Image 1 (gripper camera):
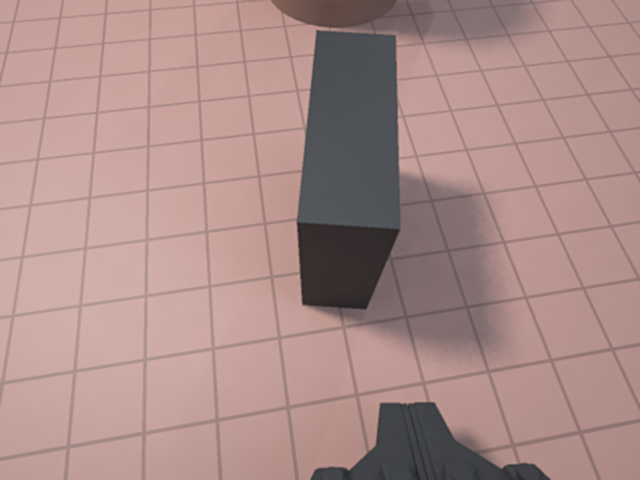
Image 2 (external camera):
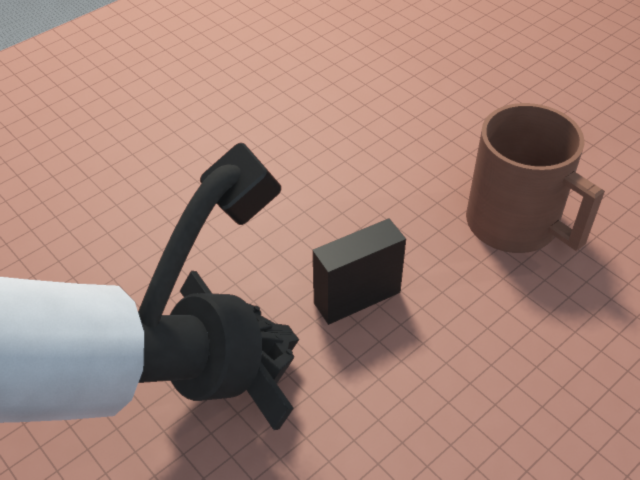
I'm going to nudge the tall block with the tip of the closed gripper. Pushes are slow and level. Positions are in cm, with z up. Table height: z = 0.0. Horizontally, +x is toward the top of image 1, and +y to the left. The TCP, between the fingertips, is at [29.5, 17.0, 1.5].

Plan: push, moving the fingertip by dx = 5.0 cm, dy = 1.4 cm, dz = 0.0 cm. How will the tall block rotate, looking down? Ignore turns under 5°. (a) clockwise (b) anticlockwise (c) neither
c
